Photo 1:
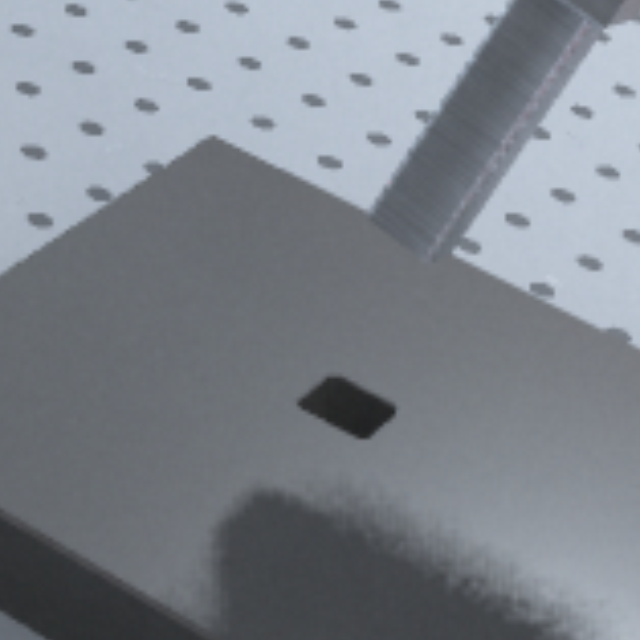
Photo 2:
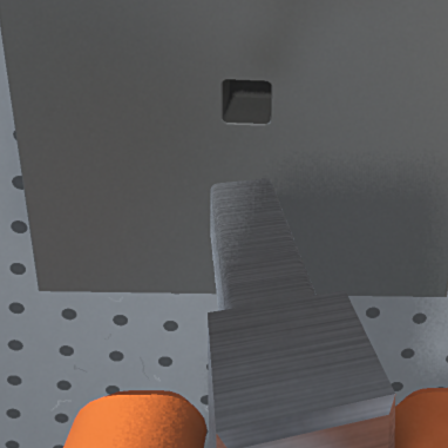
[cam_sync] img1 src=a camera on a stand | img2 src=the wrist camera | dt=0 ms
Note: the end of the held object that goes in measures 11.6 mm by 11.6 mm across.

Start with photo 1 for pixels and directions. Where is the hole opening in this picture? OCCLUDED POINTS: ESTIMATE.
(347, 406)
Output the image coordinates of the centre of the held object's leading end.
(409, 234)
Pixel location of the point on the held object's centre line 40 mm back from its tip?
(562, 6)
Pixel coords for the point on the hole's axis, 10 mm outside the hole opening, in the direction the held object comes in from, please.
(363, 350)
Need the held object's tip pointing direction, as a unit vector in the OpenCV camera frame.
[-0.49, 0.82, 0.28]
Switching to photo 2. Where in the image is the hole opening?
(246, 102)
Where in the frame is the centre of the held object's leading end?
(241, 210)
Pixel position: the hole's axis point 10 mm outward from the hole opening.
(241, 125)
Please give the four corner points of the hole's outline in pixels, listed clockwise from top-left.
(221, 79), (271, 81), (270, 124), (221, 123)
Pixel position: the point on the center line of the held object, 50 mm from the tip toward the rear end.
(289, 411)
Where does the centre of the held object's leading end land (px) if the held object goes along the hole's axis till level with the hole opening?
(259, 116)
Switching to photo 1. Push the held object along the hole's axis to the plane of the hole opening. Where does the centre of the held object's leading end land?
(354, 426)
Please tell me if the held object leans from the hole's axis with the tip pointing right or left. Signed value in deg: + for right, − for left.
-16.9
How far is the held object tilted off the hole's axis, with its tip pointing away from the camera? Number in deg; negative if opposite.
-10.8
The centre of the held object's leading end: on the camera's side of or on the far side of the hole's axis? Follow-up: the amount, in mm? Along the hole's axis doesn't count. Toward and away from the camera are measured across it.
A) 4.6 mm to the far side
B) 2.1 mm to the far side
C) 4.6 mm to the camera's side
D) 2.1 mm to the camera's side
C
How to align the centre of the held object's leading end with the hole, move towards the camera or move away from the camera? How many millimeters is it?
away, 4.6 mm
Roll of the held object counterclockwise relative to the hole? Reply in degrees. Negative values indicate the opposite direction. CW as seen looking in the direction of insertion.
1.0
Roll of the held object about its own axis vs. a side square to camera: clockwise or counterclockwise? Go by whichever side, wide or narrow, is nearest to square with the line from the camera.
clockwise
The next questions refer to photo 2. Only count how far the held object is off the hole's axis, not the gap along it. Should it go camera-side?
Yes.
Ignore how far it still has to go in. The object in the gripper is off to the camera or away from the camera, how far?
Away from the camera, 3.2 mm.
